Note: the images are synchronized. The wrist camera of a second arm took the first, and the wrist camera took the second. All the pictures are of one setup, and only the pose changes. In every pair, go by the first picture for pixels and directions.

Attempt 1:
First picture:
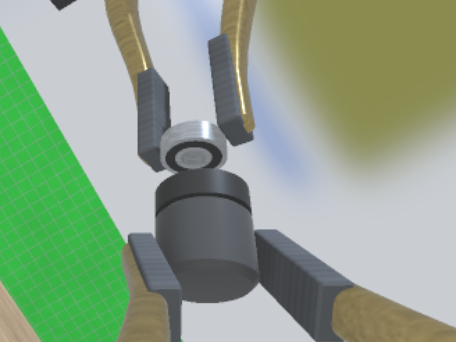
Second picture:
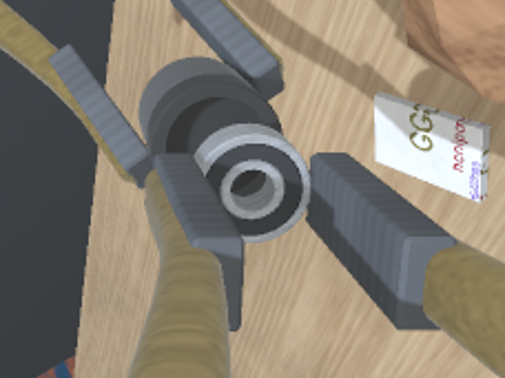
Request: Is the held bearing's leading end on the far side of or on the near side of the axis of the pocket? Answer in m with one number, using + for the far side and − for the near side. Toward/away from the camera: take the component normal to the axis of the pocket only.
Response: 0.002
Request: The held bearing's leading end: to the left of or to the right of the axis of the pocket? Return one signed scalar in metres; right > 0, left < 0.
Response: -0.001
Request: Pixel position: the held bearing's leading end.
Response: (193, 158)

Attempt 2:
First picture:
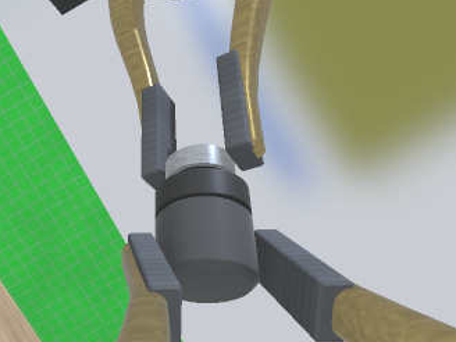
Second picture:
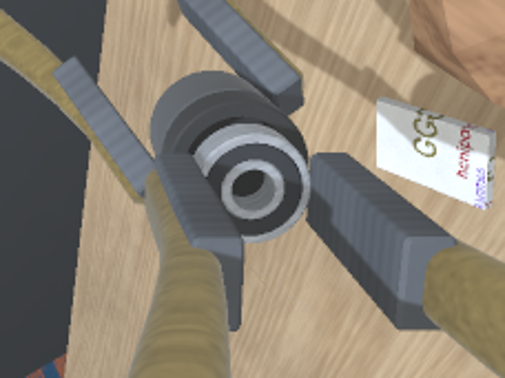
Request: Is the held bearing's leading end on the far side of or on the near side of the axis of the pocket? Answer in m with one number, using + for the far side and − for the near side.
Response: 0.000
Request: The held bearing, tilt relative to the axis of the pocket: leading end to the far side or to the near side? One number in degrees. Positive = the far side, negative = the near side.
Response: 0
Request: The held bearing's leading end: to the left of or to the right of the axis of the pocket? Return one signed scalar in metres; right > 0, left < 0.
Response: 0.000
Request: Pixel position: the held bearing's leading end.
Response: (200, 183)
